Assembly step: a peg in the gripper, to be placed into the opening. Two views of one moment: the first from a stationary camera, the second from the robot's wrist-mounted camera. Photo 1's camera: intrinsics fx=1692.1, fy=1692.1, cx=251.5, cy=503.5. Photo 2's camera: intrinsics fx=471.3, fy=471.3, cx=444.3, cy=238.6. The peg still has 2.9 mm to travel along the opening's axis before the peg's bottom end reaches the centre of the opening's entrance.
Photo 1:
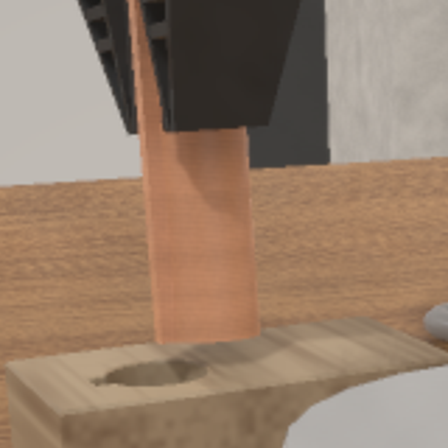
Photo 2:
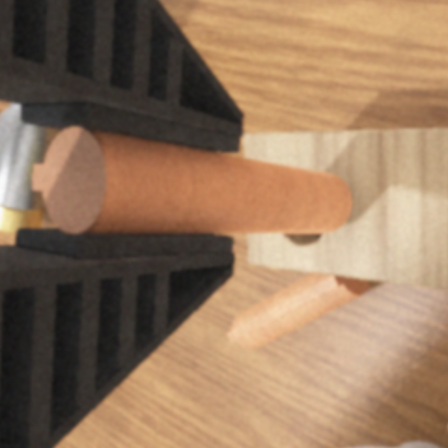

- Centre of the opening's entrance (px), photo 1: (156, 372)
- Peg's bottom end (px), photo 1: (215, 336)
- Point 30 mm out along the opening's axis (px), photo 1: (140, 128)
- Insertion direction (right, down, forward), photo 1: [0.05, 0.95, 0.32]
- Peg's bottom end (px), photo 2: (326, 203)
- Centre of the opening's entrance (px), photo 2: (300, 215)
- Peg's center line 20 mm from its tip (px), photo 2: (244, 195)
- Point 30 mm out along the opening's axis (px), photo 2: (161, 228)
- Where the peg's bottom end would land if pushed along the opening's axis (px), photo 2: (336, 202)
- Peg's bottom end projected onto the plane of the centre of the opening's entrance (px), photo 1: (216, 358)
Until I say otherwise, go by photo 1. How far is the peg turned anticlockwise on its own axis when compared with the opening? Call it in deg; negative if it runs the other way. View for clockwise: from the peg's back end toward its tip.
-2
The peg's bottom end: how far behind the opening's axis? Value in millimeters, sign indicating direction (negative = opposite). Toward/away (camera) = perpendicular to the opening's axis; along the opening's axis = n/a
+5.6
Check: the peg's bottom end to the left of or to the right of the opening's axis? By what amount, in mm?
7.7 mm right
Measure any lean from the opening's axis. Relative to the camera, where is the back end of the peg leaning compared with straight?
Away from the camera
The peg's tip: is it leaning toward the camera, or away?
toward
